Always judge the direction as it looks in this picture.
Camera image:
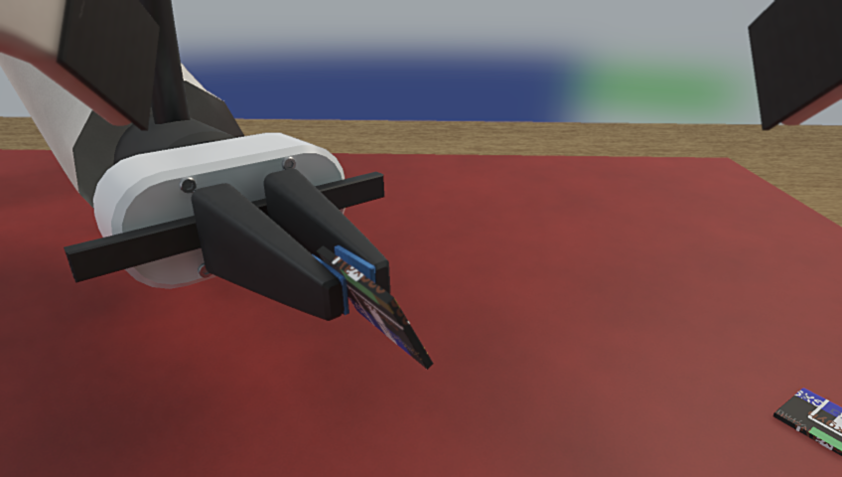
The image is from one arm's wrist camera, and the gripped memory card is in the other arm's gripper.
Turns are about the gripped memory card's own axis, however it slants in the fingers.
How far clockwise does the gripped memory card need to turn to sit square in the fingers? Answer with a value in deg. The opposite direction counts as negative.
25
